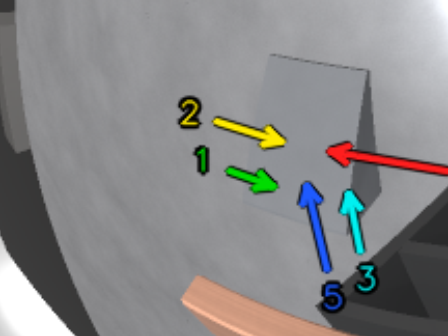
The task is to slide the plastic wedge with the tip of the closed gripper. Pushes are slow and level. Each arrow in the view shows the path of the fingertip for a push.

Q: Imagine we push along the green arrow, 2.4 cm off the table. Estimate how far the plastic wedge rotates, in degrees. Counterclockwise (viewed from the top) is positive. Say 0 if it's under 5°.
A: 15
